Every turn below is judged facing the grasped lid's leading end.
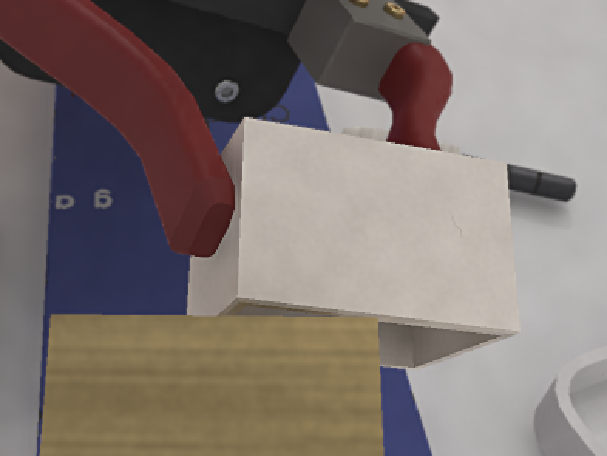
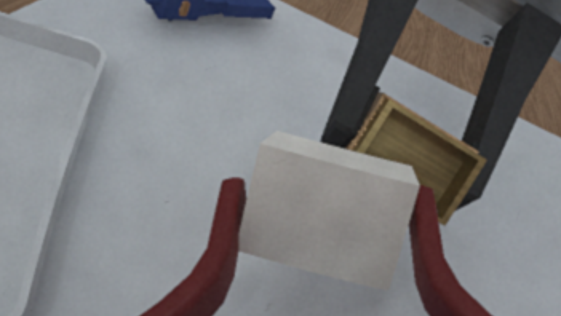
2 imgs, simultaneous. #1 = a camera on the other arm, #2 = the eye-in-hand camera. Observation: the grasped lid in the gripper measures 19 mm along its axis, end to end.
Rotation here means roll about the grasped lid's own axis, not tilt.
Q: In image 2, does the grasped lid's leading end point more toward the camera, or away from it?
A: Away
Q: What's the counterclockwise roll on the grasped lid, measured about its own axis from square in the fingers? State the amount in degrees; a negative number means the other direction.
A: +12
